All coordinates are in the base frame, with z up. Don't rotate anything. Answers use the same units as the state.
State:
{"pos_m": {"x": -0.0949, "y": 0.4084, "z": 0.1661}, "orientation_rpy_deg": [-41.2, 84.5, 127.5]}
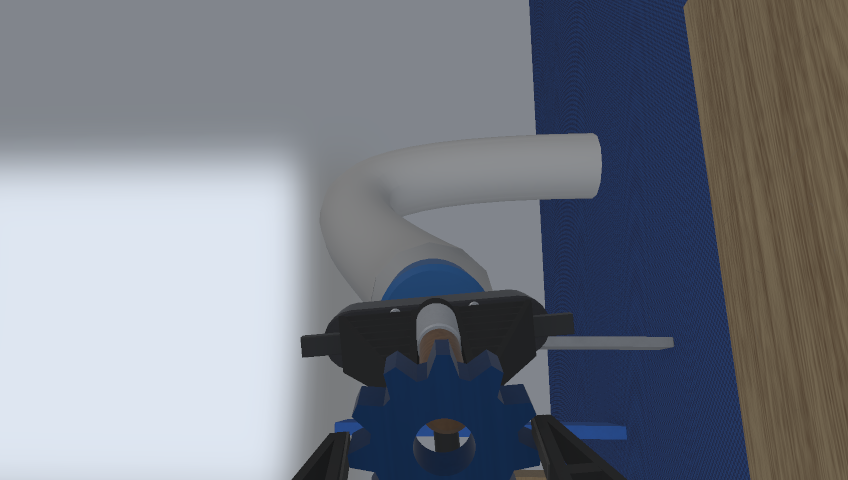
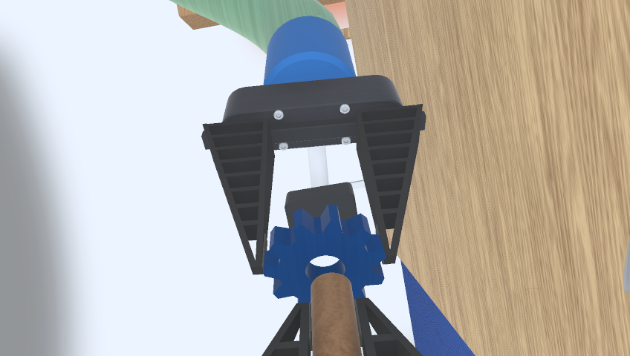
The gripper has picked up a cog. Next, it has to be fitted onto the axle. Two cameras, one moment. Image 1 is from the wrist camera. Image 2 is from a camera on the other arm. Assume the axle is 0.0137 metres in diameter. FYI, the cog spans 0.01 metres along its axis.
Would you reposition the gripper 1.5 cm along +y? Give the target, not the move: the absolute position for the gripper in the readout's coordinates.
{"x": -0.0949, "y": 0.4234, "z": 0.1661}
